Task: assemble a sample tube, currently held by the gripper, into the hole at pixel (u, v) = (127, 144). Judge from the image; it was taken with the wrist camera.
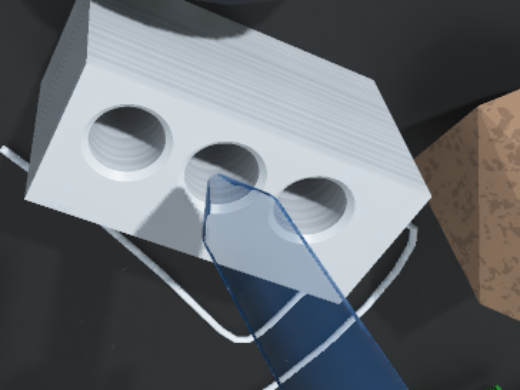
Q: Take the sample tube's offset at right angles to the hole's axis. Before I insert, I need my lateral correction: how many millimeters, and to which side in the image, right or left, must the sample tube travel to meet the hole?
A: 20.1 mm, left
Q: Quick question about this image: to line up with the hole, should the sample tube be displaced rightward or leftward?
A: It should be displaced leftward.
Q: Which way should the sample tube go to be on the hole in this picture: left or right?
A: left
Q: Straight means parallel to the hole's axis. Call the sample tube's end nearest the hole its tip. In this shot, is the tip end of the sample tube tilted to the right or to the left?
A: It's tilted to the left.
